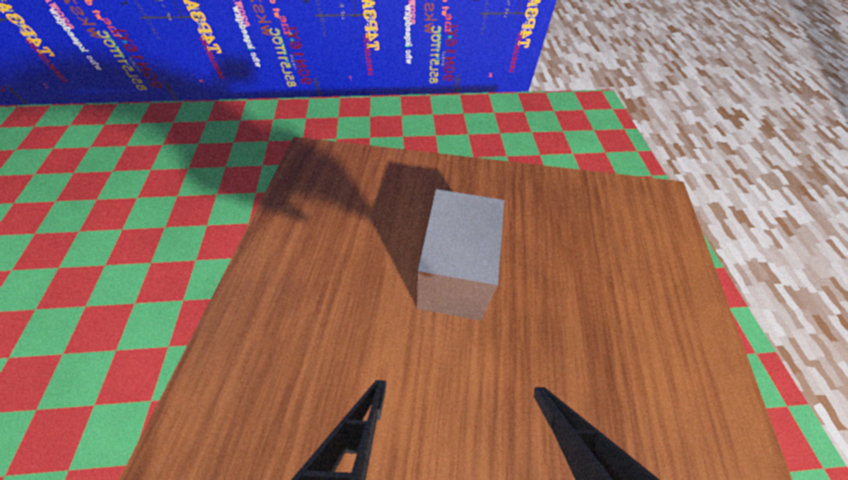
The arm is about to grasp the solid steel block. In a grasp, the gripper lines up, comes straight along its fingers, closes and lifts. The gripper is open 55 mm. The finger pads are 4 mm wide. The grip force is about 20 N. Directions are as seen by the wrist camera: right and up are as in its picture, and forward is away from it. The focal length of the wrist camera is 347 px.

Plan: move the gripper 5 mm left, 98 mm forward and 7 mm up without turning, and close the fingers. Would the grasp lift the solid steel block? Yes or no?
No

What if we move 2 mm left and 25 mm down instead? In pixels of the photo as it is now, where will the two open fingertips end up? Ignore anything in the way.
[381, 451] and [528, 457]

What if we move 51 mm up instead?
[386, 249] and [533, 255]

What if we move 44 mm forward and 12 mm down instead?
[395, 373] and [505, 377]
